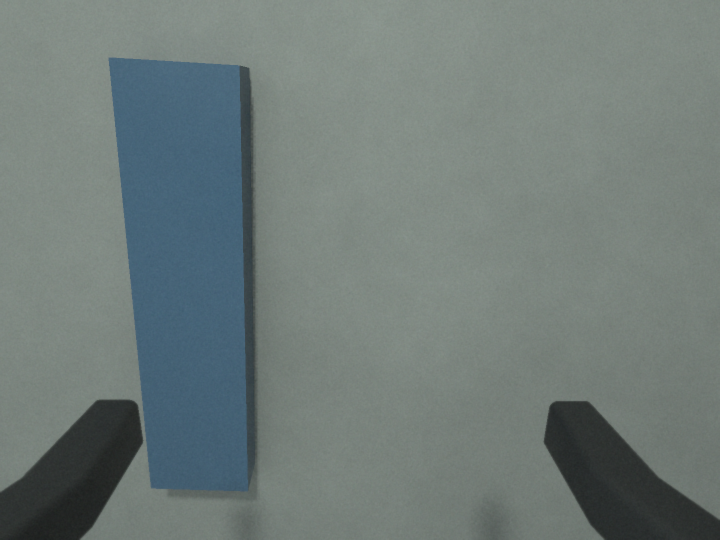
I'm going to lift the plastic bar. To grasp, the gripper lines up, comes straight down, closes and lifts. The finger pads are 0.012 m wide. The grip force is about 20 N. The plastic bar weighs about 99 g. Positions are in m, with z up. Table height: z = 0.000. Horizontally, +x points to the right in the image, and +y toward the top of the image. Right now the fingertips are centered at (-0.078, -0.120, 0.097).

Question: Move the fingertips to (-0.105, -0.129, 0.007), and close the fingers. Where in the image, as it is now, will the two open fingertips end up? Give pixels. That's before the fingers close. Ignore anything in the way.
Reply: (163, 296) and (385, 298)

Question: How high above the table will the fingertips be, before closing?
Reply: 0.007 m

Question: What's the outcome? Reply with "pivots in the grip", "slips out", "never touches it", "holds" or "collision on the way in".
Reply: collision on the way in

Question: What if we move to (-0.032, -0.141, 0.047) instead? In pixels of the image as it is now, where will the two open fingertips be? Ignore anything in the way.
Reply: (360, 378) and (623, 379)
